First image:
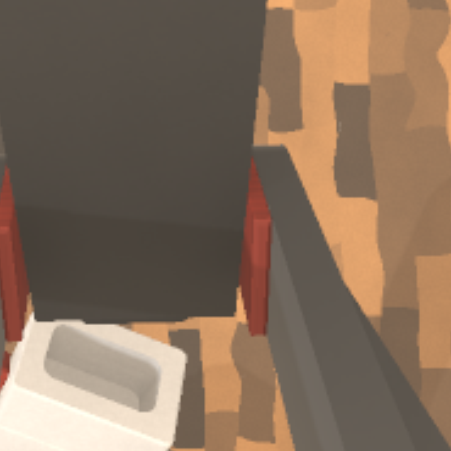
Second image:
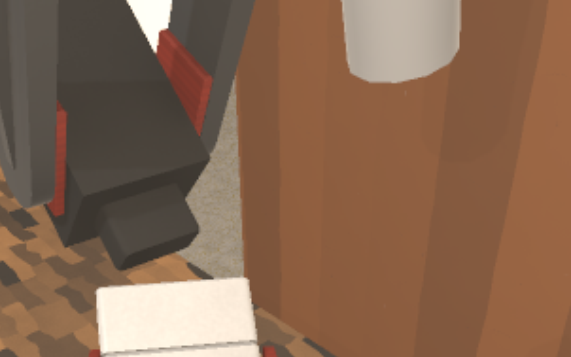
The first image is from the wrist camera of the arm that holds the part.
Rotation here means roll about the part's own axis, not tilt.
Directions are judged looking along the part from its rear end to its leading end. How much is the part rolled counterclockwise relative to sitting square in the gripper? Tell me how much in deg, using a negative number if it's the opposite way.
0
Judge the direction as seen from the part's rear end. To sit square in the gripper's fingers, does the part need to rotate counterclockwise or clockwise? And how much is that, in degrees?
0 degrees
